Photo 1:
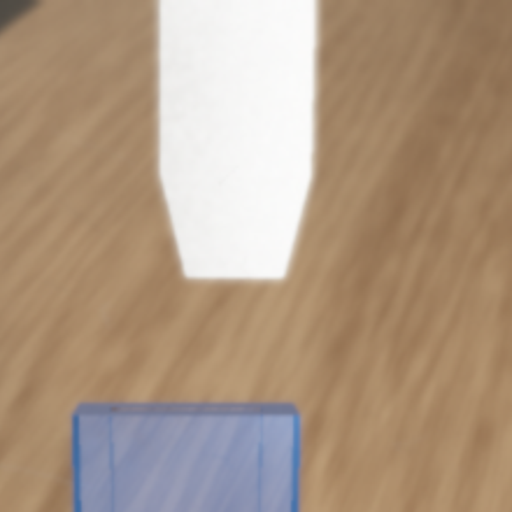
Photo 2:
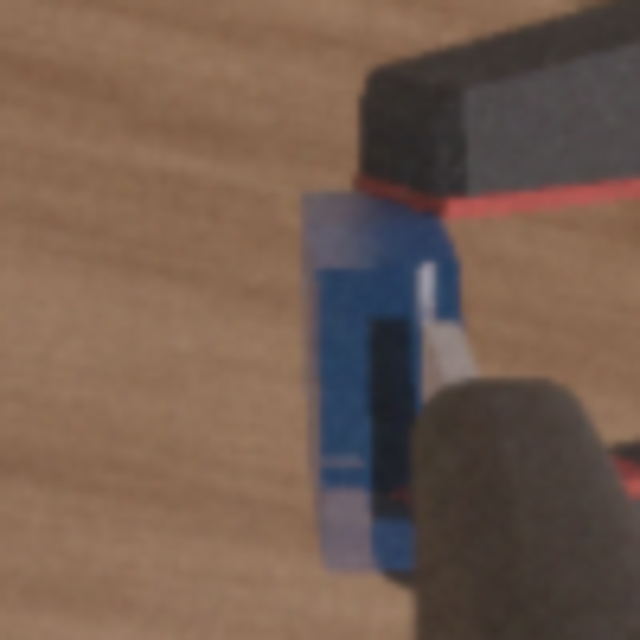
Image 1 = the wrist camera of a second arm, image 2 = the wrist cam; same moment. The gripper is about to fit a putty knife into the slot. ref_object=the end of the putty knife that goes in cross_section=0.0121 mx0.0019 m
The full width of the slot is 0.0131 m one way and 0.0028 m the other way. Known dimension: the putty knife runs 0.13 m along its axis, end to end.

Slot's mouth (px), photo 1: (186, 408)
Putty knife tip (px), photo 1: (234, 276)
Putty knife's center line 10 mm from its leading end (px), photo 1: (235, 149)
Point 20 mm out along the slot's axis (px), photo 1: (186, 166)
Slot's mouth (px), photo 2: (392, 419)
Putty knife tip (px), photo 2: (431, 395)
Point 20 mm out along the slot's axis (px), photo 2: (413, 500)
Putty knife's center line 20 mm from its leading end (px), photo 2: (458, 479)
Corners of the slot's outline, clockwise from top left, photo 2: (366, 316), (412, 315), (418, 521), (372, 523)
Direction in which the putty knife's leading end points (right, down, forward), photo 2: [-0.03, -0.12, 0.99]
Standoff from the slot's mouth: 0.0112 m
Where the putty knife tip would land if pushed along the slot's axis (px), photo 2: (418, 354)
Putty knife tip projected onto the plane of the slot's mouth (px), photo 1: (233, 411)

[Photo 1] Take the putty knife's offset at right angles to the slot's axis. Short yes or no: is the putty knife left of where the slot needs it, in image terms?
No

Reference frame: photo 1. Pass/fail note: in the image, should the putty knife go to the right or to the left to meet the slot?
To the left

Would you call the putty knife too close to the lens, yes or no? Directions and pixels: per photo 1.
Yes

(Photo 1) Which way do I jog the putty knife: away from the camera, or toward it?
away

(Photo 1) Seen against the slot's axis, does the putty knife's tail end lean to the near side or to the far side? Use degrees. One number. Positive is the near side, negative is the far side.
0

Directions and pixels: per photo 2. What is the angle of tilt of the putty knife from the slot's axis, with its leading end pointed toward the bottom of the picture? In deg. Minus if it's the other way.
0

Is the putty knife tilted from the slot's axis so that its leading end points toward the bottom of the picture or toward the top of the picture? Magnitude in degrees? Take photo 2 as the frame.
0°
